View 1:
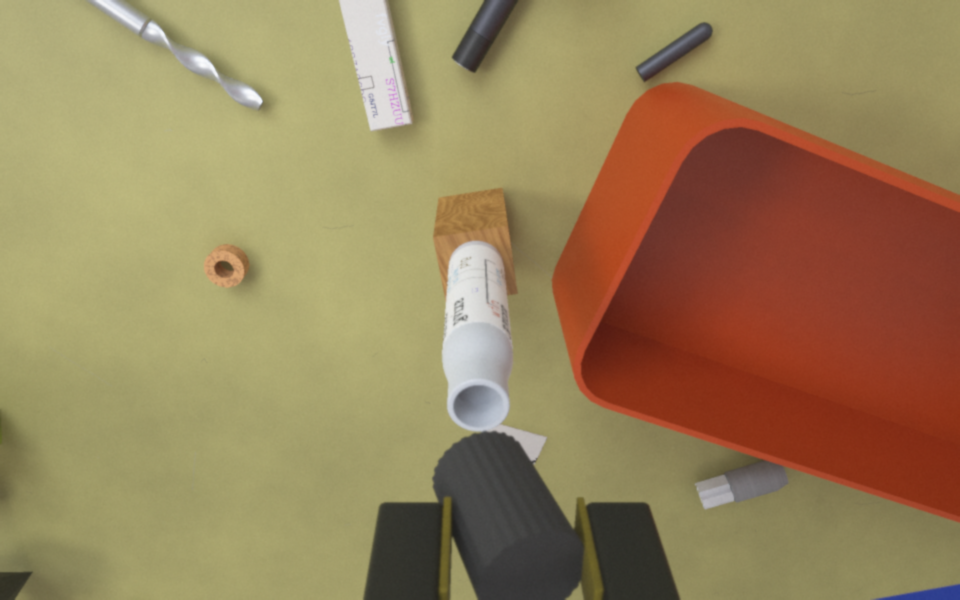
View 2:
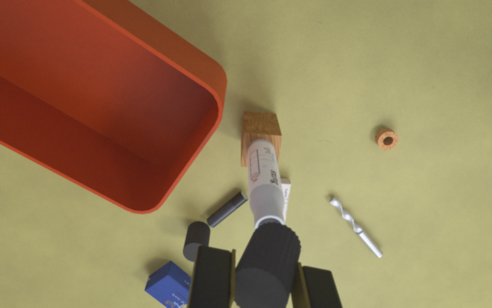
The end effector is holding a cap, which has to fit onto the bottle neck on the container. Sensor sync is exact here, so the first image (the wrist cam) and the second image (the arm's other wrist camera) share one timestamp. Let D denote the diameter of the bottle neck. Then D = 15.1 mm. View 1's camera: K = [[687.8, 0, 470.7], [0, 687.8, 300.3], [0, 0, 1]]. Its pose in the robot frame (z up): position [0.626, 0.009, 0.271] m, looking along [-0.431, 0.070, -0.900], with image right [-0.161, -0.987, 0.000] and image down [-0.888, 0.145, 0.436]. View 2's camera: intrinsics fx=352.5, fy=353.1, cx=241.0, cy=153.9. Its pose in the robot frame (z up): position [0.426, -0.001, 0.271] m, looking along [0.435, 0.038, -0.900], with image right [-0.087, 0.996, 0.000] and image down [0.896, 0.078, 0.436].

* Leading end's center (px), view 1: [479, 471]
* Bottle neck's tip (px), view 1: [478, 406]
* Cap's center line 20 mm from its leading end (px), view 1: [512, 535]
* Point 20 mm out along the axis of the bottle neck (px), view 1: [479, 459]
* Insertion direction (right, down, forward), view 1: [0.00, -0.44, 0.90]
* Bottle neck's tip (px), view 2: [269, 228]
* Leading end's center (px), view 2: [276, 244]
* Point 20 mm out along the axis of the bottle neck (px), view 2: [273, 257]
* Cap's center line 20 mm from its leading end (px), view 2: [264, 273]
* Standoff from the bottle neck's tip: 17.6 mm
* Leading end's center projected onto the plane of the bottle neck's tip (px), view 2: [272, 219]
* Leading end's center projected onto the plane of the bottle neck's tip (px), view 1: [478, 424]
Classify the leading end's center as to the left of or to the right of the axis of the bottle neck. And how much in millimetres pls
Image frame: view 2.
1.9 mm right
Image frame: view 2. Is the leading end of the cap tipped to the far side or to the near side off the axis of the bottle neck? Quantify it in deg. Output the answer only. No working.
7.2° to the far side
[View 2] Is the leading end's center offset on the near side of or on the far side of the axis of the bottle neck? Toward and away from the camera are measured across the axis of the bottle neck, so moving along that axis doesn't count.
Near side
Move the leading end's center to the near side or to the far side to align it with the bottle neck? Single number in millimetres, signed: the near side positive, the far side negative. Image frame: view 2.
-4.9
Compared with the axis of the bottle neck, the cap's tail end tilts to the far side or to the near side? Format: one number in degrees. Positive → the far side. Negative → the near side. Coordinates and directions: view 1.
0.6
